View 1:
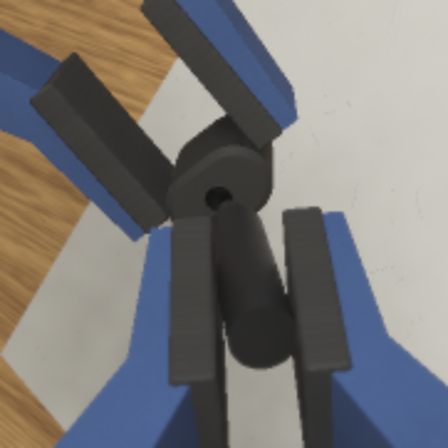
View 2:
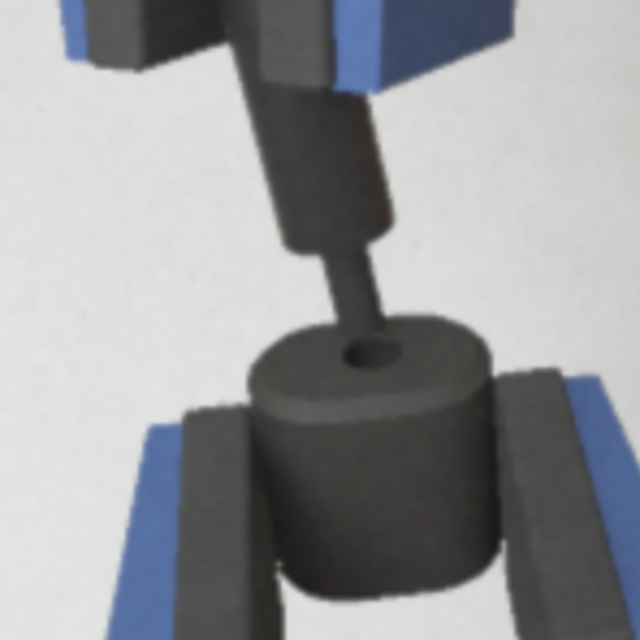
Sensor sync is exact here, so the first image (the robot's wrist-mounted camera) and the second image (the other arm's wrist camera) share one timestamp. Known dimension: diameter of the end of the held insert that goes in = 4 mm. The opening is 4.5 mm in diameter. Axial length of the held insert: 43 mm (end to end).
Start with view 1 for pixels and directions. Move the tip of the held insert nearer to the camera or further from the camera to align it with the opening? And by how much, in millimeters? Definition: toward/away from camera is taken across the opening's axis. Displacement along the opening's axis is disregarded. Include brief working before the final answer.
View 1: tip at (229,210), opening at (218,200)
View 2: tip at (362,326), opening at (371,351)
Let g be the gap along the axis, d the offset away from view 1's camera, and s the offset to the right in view 1
s ≈ 2.0 mm
In view 1 it looks 1.5 mm out along the axis: 0.37 g + 0.93 d - 0.02 s = 1.5
In view 2 it looks 2.2 mm out along the axis: 0.82 g + 0.41 d + 0.41 s = 2.2
Solving: g = 1.1 mm, d = 1.2 mm
Answer: Nearer, 1.2 mm

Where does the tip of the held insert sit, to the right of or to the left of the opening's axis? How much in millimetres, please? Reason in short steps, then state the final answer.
Tip at (229,210), opening at (218,200)
Gap along the axis ≈ 1.0 mm
Pushed straight in, it lands at (229,208)
Its miss has a component of 11.6 px to the right
Scale that way ≈ 5.85 px/mm
Offset = 11.6 / 5.85 = 2.0 mm
Answer: Right, 2.0 mm

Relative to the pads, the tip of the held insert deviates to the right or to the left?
Left

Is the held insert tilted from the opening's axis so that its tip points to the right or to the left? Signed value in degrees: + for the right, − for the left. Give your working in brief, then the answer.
Tip at (229,210)
30 mm back along its center line: (250,290)
If it were straight, that would be at (221,291)
The difference has a component of 28.6 px to the right
At about 7.11 px/mm, that's 28.6 / 7.11 = 4.0 mm
Its rear end leans asin(4.0 / 30) = 8° that way, so its tip points to the left
Answer: -8
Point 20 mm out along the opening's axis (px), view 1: (212,249)
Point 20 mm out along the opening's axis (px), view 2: (346,131)
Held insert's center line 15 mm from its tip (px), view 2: (321,160)
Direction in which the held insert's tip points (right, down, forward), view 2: [0.22, 0.85, 0.47]
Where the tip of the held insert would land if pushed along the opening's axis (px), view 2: (363,336)
